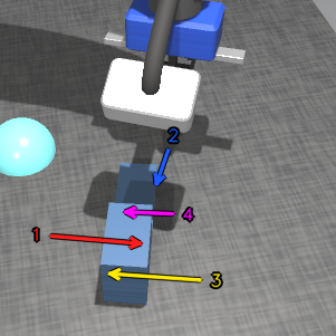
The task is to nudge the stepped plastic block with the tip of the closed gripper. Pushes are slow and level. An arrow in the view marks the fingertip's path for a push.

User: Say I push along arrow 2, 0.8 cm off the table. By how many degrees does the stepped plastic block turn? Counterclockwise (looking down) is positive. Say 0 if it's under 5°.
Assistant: 0
